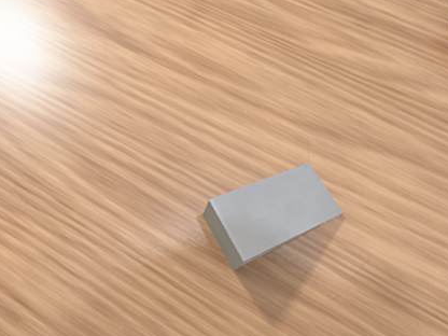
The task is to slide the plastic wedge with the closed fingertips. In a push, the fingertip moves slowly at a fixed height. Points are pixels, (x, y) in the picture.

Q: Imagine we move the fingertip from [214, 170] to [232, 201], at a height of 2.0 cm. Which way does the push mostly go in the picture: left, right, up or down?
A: down

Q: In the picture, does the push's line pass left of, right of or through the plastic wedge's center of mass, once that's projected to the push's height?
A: Left of it

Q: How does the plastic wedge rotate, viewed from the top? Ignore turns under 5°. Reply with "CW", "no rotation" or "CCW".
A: CCW
